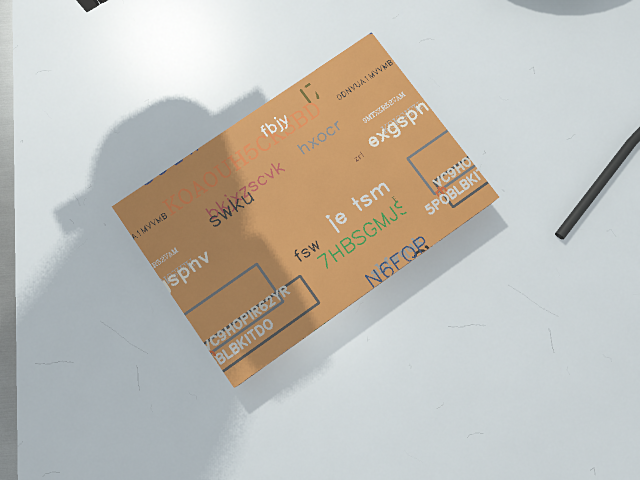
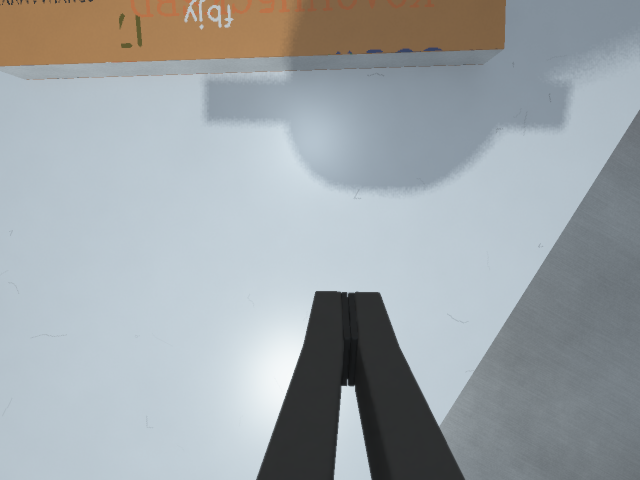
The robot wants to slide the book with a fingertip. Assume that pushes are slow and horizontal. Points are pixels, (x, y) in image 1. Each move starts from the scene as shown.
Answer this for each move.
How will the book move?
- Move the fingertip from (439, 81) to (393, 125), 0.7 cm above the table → It slides along with almost no turn.
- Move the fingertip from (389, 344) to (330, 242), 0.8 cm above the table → It slides along with almost no turn.
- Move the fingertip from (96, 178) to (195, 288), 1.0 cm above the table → It slides, and turns counterclockwise by about 30° (seen from above).
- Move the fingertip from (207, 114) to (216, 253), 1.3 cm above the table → It slides, and turns counterclockwise by about 30° (seen from above).
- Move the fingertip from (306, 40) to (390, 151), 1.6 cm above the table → It slides, and turns clockwise by about 30° (seen from above).
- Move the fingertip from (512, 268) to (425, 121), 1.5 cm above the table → It slides, and turns counterclockwise by about 30° (seen from above).
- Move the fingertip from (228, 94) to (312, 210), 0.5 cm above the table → It slides along with almost no turn.
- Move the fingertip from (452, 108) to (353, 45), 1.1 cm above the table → It slides, and turns counterclockwise by about 10° (seen from above).
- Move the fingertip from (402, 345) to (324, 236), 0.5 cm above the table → It slides along with almost no turn.
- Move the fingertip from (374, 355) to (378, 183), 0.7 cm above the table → It slides, and turns counterclockwise by about 30° (seen from above).
